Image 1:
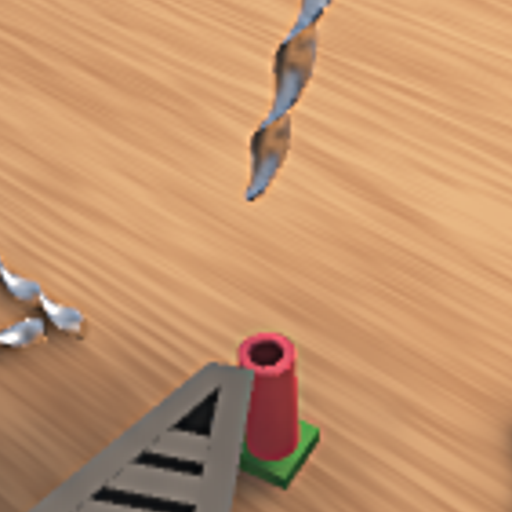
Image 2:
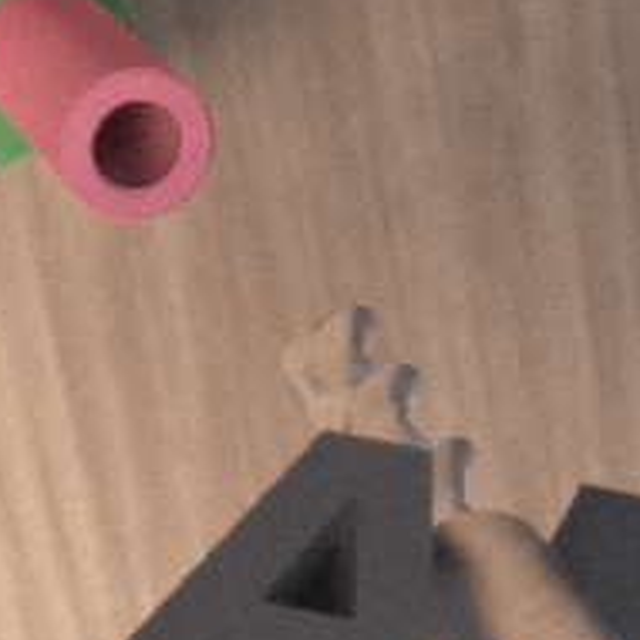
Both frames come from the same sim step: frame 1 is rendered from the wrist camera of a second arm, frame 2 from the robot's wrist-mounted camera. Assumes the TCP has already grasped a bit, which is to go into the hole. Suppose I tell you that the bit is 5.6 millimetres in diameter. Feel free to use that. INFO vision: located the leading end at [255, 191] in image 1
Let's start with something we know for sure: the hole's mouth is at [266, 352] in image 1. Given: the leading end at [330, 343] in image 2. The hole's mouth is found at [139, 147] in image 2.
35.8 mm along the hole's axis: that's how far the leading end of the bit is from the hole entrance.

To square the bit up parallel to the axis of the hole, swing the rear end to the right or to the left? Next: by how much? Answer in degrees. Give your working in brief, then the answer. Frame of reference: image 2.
Leading end at [330, 343]
30 mm back along its center line: [423, 492]
If it were straight, that would be at [581, 599]
The difference has a component of 153.4 px to the left
At about 22.65 px/mm, that's 153.4 / 22.65 = 6.8 mm
Its rear end leans asin(6.8 / 30) = 13° that way, so its leading end points to the right
Answer: right, 13°
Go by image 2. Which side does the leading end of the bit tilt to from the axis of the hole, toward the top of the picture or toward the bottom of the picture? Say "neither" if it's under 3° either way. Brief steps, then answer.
Leading end at [330, 343]
30 mm back along its center line: [423, 492]
If it were straight, that would be at [581, 599]
The difference has a component of 115.2 px toward the top of the picture
At about 21.93 px/mm, that's 115.2 / 21.93 = 5.3 mm
Its rear end leans asin(5.3 / 30) = 10° that way, so its leading end points toward the bottom of the picture
Answer: down
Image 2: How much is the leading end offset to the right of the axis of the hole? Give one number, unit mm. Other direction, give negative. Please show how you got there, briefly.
Leading end at [330, 343], hole at [139, 147]
Gap along the axis ≈ 35.8 mm
Pushed straight in, it lands at [137, 147]
Its miss has a component of 1.5 px to the left
Scale that way ≈ 14.87 px/mm
Offset = 1.5 / 14.87 = 0.1 mm
Answer: -0.1
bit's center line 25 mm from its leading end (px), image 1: [298, 46]
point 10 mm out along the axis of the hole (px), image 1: [263, 312]
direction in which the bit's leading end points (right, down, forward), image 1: [-0.28, 0.64, 0.72]
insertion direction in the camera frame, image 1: [0.01, 0.66, 0.75]
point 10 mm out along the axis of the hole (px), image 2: [185, 193]
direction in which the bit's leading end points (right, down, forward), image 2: [-0.06, -0.20, 0.98]
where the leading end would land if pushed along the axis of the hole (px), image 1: [266, 352]
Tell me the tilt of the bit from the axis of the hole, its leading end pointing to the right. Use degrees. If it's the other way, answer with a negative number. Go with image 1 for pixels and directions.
-17
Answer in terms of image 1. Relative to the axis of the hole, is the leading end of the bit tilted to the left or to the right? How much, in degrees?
left, 17°
